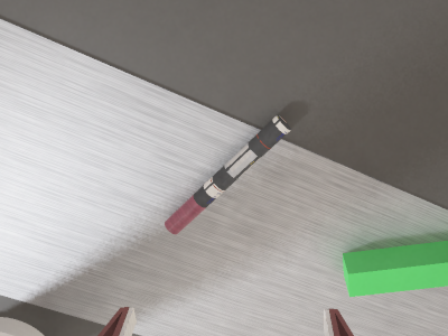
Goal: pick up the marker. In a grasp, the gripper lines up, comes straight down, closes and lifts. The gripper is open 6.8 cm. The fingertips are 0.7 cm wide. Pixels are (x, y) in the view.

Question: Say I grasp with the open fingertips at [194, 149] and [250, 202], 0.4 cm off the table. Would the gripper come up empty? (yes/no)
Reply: no
